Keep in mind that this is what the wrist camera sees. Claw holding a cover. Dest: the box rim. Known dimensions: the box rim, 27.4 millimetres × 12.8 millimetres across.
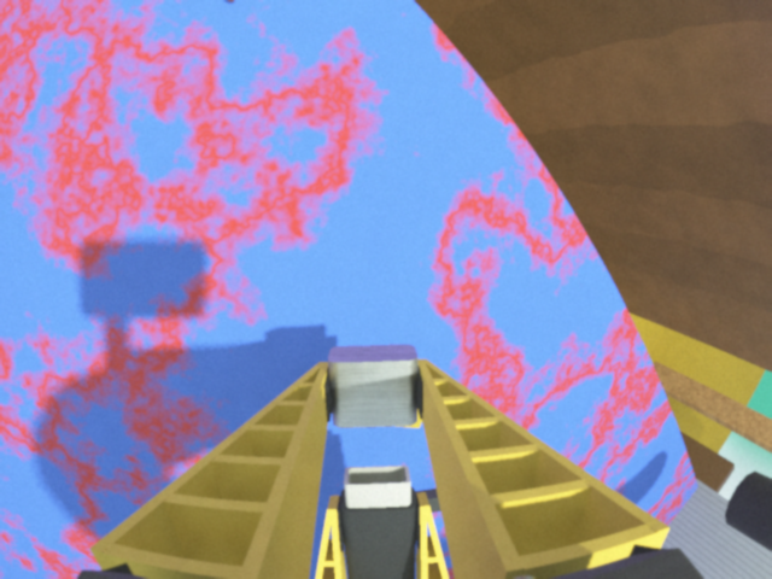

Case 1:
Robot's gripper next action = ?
It's lined up and straight, so guide it straight on.

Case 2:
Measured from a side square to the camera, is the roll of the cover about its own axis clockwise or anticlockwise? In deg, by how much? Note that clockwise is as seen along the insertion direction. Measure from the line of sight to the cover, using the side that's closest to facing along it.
0°

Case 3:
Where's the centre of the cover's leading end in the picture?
(374, 416)

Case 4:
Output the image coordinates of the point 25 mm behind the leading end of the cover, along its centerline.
(372, 356)

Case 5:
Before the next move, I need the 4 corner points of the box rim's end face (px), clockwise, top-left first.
(345, 467), (408, 464), (411, 482), (343, 485)

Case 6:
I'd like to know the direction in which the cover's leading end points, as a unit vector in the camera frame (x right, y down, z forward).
[0.02, 0.98, 0.20]

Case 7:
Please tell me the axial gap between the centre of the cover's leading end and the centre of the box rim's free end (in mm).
29.1 mm

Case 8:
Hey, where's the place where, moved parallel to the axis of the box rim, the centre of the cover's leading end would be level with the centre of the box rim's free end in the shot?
(377, 475)

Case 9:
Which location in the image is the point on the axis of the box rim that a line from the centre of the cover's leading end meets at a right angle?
(374, 416)

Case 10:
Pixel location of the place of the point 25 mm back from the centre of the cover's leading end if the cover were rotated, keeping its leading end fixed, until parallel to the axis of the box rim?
(372, 356)
